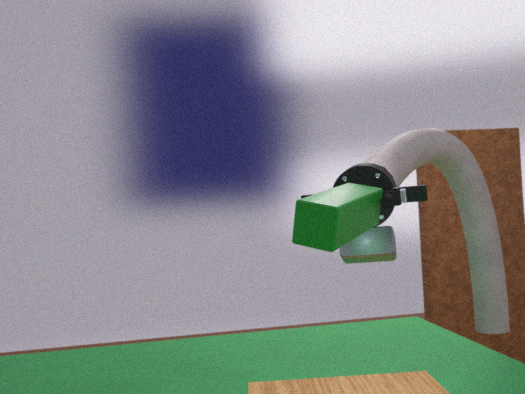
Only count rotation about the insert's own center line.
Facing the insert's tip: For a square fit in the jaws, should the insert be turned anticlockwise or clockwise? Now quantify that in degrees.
anticlockwise, 13°
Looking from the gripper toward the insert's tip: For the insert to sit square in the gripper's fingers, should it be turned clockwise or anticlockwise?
clockwise
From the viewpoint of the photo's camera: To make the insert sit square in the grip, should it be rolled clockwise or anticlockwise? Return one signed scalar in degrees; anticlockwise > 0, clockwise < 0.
13
